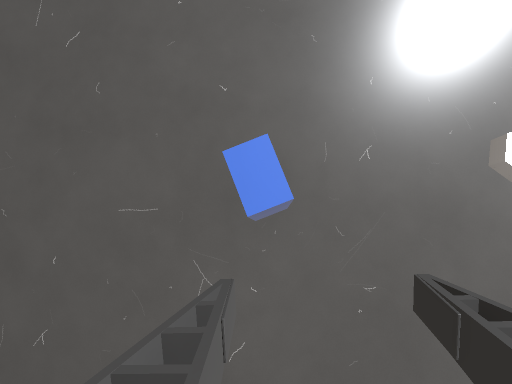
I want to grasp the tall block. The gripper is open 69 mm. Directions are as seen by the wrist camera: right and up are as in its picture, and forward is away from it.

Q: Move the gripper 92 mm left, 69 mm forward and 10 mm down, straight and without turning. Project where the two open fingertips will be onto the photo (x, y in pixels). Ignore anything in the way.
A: (90, 277) and (204, 274)

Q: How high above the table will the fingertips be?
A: 38 mm

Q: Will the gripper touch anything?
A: No

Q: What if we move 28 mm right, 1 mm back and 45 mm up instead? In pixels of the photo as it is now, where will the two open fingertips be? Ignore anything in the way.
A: (305, 183) and (486, 176)

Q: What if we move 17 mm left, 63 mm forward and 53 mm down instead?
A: (213, 352) and (331, 350)
